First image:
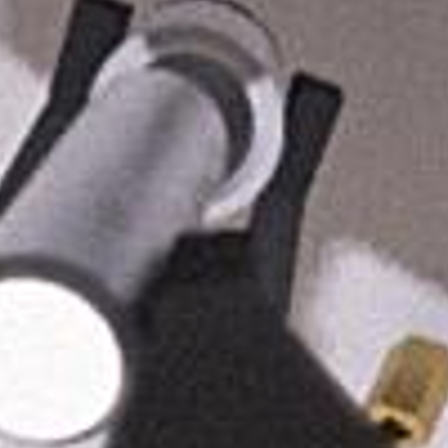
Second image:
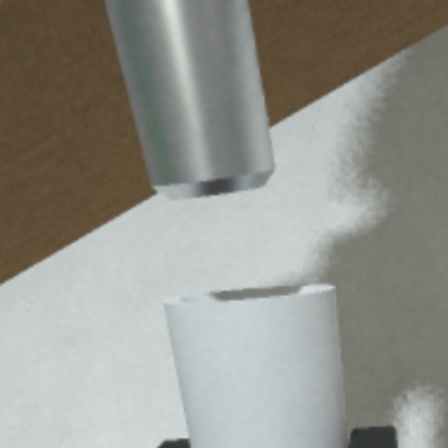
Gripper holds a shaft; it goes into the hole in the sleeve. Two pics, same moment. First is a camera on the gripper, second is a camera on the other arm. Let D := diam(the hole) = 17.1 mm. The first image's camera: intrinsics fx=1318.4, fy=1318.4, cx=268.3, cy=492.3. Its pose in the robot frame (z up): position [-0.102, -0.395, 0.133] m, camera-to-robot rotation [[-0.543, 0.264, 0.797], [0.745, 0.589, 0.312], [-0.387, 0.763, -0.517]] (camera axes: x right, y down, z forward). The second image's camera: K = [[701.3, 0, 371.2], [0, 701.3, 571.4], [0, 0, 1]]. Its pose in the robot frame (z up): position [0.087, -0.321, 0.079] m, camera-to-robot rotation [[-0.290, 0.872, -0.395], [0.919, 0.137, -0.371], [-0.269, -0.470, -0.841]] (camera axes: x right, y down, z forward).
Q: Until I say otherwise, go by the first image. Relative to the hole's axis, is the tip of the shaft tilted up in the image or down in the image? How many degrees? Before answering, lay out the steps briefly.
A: Tip at [156, 138]
50 mm back along its center line: [56, 321]
If it were straight, that would be at [100, 268]
The difference has a component of 54.6 px down in the image
At about 12.03 px/mm, that's 54.6 / 12.03 = 4.5 mm
Its back end leans asin(4.5 / 50) = 5° that way, so its tip points up in the image
Final answer: Up, 5°

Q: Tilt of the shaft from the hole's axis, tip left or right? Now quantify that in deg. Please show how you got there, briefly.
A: Tip at [156, 138]
50 mm back along its center line: [56, 321]
If it were straight, that would be at [100, 268]
The difference has a component of 48.0 px left
At about 12.46 px/mm, that's 48.0 / 12.46 = 3.9 mm
Its back end leans asin(3.9 / 50) = 4° that way, so its tip points right
Final answer: Right, 4°
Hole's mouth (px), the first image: [185, 126]
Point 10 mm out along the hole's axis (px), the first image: [179, 144]
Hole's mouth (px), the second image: [250, 293]
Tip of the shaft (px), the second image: [217, 192]
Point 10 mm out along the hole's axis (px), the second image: [239, 213]
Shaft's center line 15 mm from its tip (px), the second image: [188, 53]
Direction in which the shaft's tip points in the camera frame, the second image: [0.11, 0.84, 0.53]
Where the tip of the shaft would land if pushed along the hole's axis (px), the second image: [232, 294]
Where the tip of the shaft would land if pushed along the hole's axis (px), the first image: [165, 116]
